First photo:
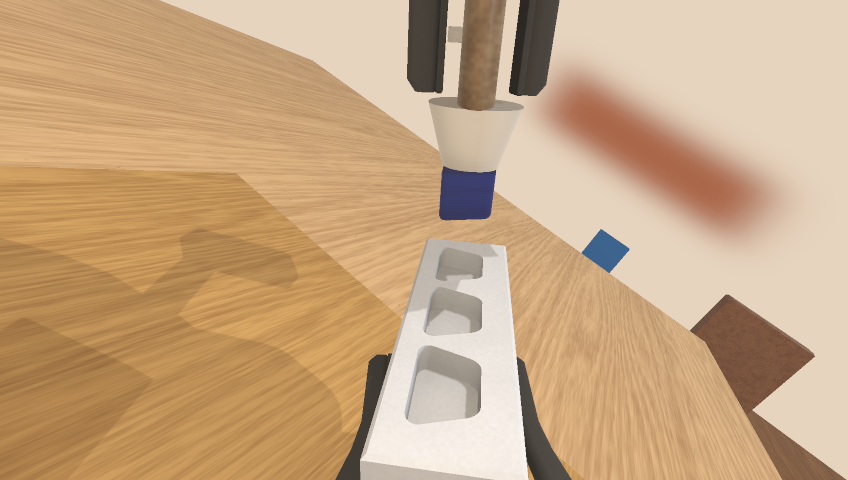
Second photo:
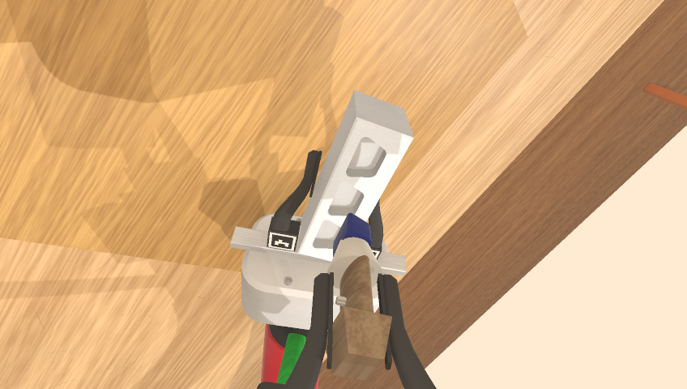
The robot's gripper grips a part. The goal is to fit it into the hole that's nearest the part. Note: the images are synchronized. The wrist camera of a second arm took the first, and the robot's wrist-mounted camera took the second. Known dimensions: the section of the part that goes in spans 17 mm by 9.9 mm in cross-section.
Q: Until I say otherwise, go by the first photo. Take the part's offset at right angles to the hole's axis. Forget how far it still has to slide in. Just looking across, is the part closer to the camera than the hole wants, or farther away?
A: farther away
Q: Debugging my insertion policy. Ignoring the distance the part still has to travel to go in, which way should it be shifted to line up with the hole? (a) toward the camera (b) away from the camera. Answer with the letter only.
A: a
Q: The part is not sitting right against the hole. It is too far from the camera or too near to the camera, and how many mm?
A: Too far from the camera, by 4.5 mm.
